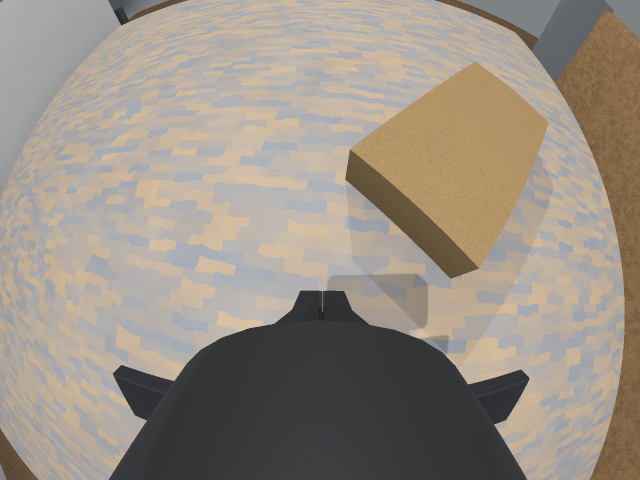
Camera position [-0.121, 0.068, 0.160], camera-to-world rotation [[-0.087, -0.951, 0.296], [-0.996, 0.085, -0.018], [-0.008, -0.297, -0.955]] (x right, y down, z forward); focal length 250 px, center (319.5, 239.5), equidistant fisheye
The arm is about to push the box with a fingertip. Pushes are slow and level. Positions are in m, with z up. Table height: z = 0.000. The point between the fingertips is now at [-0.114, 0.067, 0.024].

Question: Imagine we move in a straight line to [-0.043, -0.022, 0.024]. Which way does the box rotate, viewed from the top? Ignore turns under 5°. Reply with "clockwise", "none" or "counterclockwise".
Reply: none
